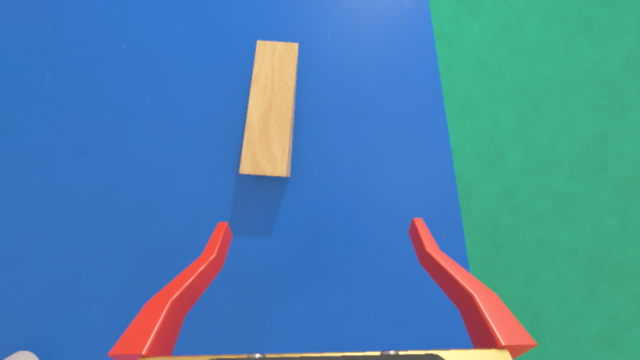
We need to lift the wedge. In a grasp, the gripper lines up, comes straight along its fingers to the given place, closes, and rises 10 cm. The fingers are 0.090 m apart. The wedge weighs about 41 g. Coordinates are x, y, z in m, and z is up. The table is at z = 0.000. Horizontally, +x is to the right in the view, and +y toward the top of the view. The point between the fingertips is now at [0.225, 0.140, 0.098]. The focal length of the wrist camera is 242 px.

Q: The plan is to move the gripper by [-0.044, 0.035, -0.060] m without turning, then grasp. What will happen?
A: The fingers miss it, and close on air.

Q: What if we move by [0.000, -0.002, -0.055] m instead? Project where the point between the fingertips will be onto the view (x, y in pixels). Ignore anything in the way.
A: [319, 214]

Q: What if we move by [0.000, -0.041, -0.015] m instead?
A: [320, 293]

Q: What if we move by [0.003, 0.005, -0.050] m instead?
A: [324, 205]

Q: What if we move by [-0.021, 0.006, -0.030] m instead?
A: [286, 208]

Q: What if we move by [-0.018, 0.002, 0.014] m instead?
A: [280, 228]

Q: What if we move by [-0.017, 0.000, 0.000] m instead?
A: [285, 227]

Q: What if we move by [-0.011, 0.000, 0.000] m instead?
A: [297, 227]

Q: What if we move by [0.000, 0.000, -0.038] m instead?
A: [320, 215]
